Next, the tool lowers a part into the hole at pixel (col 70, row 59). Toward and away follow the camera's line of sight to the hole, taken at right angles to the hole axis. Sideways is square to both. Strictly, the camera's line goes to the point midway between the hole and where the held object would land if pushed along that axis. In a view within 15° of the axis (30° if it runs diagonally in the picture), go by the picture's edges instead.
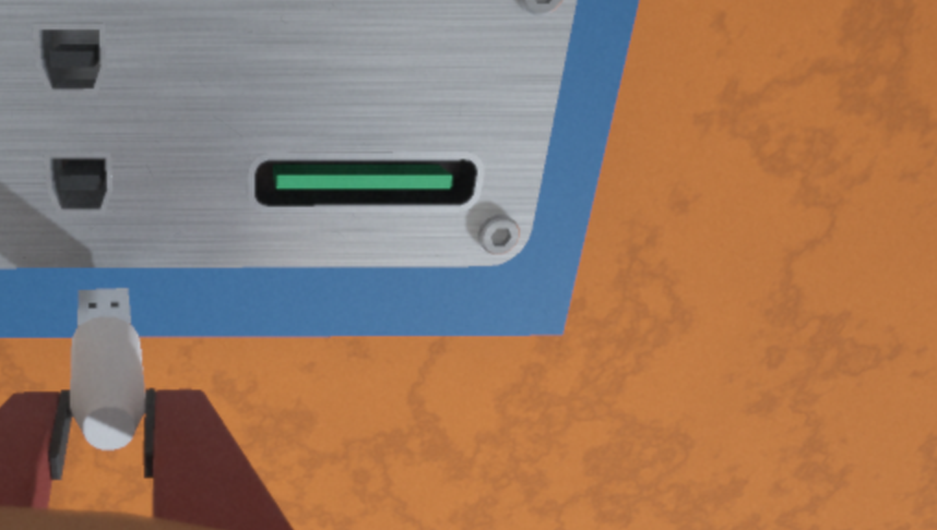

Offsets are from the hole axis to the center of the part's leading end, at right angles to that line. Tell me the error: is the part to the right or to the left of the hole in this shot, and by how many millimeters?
To the right, 19.6 millimeters

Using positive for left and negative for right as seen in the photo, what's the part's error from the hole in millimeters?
-19.6 mm

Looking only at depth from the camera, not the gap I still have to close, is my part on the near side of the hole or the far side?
It's on the far side.

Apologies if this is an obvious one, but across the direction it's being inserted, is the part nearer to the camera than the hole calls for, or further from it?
further

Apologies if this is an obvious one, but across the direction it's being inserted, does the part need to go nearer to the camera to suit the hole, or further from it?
nearer

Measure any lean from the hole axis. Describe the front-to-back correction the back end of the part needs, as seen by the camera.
Leaning toward the camera

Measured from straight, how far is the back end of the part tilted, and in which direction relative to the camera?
3°, away from the camera

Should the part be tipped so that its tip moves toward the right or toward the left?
Its tip should move toward the right.

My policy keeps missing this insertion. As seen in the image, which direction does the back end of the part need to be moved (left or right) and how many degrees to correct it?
Left, 8 degrees
